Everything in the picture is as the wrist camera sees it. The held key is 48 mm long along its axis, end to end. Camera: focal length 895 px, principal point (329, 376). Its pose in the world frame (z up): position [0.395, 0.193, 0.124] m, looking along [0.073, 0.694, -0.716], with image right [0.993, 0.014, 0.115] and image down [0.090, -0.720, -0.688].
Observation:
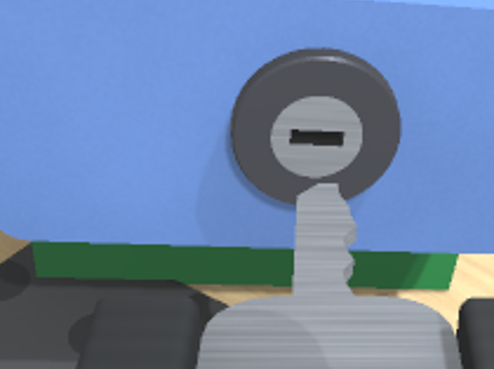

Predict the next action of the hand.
Tilt the held key's back end 5° to the right and 7° further from the camera, pivoting on its tip. Twist it 6° clockwise, as seen from its back end. Shift the held key 7.3 mm further from the camera. Then guide it straight in.
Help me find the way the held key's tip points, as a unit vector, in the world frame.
[-0.01, 1.00, -0.09]
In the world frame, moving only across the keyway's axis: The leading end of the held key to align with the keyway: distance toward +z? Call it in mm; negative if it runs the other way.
-7.2
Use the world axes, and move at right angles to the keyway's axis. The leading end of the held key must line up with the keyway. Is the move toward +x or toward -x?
+x
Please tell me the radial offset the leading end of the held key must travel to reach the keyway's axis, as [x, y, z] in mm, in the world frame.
[1.5, 0.2, -7.2]
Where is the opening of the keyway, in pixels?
(317, 137)
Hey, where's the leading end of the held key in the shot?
(328, 190)
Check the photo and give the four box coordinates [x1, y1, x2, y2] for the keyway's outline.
[289, 129, 344, 146]
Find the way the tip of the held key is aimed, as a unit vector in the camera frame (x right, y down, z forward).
[0.00, -0.65, 0.76]
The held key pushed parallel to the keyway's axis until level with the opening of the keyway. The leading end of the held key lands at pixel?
(311, 92)
